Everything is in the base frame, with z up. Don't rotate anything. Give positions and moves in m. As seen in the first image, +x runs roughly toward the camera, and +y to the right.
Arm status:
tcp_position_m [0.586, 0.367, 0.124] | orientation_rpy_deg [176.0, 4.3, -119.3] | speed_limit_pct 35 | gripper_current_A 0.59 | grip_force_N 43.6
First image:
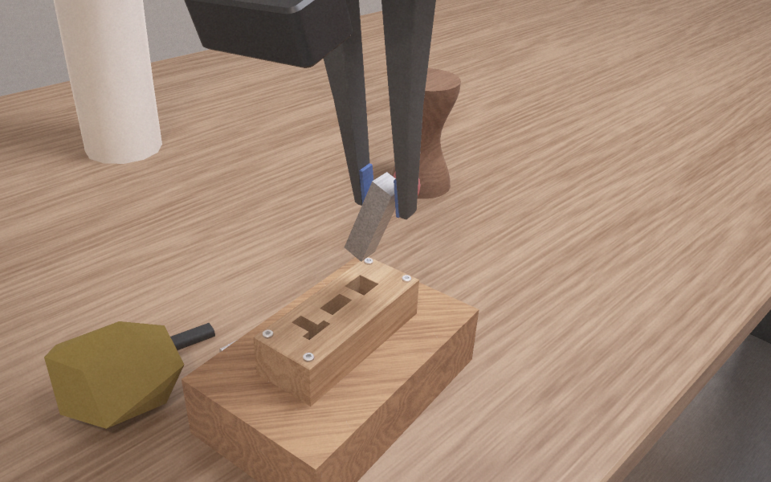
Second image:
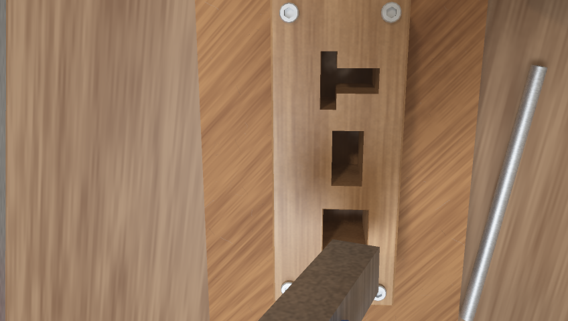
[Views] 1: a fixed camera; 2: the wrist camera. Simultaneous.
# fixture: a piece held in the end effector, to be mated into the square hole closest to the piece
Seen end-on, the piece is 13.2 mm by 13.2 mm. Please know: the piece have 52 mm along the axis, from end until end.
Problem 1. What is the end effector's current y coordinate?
0.367
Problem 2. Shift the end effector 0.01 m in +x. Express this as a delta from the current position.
[0.010, 0.000, 0.000]
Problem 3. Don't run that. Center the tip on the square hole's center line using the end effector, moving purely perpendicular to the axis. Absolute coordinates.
[0.587, 0.369, 0.124]
